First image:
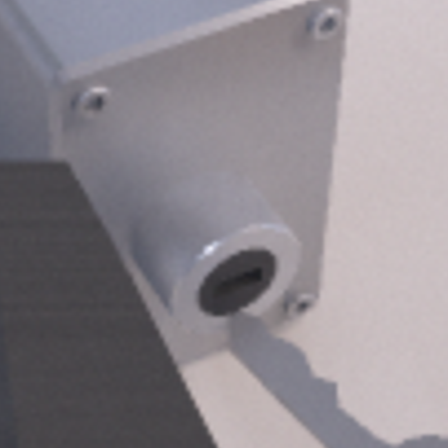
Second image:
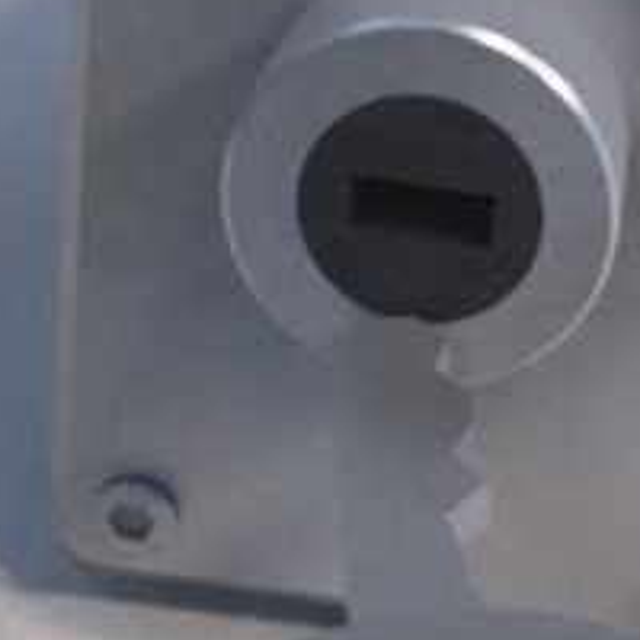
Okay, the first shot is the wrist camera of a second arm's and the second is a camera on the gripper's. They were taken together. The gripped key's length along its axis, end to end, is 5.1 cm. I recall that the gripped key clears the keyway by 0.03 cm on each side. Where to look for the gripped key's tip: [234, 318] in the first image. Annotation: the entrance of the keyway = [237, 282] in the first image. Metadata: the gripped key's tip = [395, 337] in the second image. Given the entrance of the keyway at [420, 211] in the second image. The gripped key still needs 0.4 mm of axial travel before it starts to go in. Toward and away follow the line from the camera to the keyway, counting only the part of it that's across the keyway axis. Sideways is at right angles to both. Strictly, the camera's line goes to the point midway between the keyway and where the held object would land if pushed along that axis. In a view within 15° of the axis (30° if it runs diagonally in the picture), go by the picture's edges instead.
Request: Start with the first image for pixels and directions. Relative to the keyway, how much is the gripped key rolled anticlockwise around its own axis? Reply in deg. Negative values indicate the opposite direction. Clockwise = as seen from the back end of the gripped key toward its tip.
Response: 9
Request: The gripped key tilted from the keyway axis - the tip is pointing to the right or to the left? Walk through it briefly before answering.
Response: Tip at [234, 318]
20 mm back along its center line: [329, 414]
If it were straight, that would be at [308, 421]
The difference has a component of 21.0 px to the right
At about 7.31 px/mm, that's 21.0 / 7.31 = 2.9 mm
Its back end leans asin(2.9 / 20) = 8° that way, so its tip points to the left
So: left
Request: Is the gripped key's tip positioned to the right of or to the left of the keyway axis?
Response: left
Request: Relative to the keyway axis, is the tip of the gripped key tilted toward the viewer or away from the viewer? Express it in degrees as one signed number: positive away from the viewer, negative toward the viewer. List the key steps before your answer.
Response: If it were straight, the gripped key would be seen about 57° from end-on
It's seen about 65° from end-on
Its back end leans 65 - 57 = 8° away from the viewer, so its tip points toward the viewer
So: -8
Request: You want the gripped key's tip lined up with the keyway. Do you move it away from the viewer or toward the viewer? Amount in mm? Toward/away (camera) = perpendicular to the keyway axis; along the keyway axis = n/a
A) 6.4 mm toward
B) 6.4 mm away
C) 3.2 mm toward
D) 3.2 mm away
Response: A
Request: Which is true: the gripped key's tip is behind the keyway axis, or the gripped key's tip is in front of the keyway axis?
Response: behind
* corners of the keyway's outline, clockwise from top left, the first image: [214, 284], [261, 266], [260, 280], [213, 298]
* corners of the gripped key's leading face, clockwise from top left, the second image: [374, 318], [414, 315], [416, 356], [377, 359]
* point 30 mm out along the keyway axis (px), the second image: [338, 462]
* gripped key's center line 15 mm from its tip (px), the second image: [412, 481]
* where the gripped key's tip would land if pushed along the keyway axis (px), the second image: [396, 334]
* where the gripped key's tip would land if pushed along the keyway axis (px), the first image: [232, 316]
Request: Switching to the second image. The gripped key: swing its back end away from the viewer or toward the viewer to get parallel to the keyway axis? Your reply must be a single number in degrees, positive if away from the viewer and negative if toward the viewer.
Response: -1
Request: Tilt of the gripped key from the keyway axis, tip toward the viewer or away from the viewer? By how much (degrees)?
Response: 1 deg toward
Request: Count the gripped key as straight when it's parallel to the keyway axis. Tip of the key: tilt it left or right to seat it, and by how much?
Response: Right by 11°
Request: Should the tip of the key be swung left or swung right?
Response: It should be swung right.
